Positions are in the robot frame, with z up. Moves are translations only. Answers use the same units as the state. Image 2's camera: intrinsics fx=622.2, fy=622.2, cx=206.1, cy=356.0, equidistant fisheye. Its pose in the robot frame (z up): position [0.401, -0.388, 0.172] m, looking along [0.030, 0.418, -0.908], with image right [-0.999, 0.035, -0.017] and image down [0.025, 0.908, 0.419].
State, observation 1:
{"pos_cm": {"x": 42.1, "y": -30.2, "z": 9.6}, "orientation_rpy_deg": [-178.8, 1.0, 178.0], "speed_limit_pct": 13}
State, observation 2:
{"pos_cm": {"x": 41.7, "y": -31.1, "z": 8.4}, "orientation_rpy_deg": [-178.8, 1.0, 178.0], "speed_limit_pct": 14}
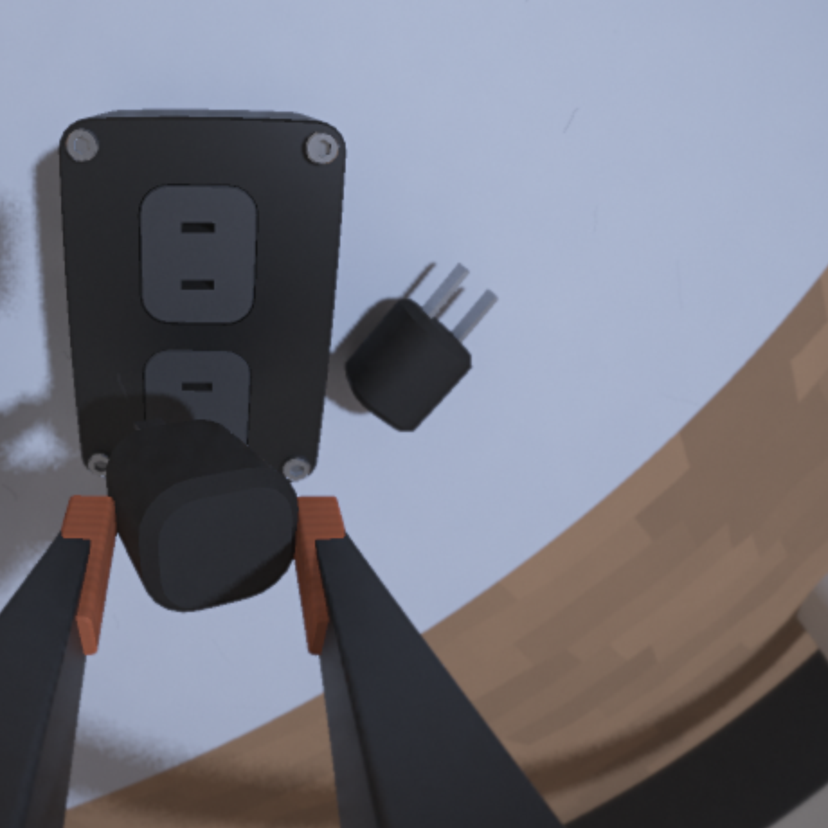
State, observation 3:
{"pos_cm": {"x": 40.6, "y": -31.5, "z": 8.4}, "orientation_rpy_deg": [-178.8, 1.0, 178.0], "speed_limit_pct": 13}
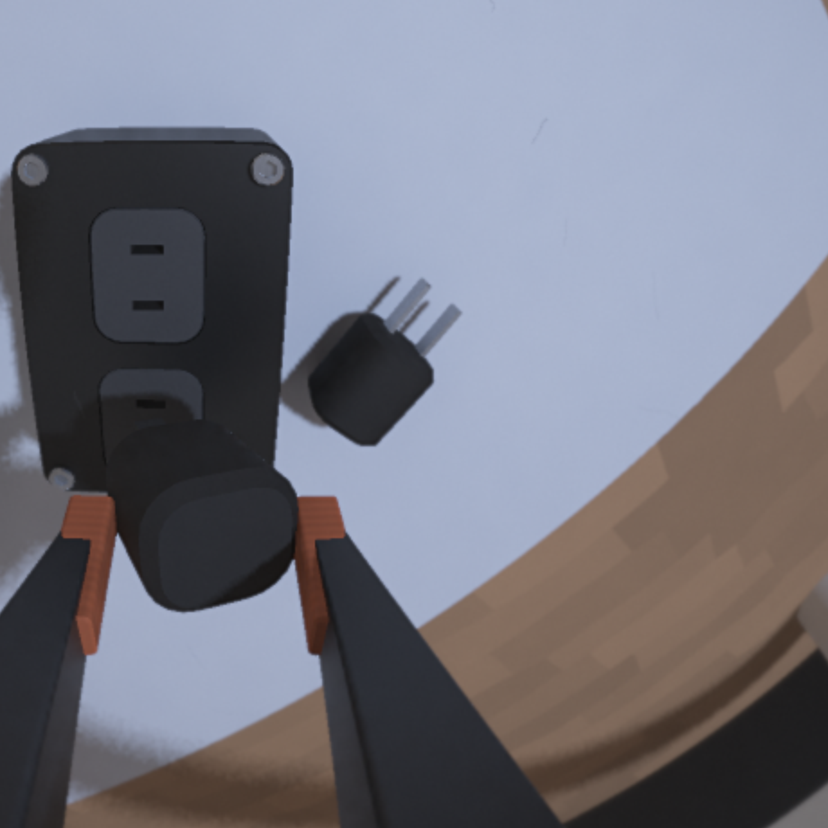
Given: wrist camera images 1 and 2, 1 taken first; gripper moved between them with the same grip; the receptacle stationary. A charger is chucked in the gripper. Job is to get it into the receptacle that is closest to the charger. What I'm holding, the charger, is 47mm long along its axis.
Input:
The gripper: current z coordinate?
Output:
8.4
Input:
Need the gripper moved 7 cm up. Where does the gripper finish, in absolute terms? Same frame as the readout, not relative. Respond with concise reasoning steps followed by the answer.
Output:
Now at {"x": 40.6, "y": -31.5, "z": 8.4}
Move by {"x": 0.0, "y": 0.0, "z": 7.0}
x: 40.6 + 0.0 = 40.6
y: -31.5 + 0.0 = -31.5
z: 8.4 + 7.0 = 15.4
Final answer: {"x": 40.6, "y": -31.5, "z": 15.4}
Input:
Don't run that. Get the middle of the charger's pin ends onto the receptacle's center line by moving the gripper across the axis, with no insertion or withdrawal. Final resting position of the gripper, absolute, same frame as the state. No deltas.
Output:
{"x": 40.7, "y": -31.4, "z": 8.4}
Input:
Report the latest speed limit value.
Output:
13%
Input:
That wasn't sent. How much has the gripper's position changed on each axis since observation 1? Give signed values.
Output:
{"x": -1.5, "y": -1.3, "z": -1.2}
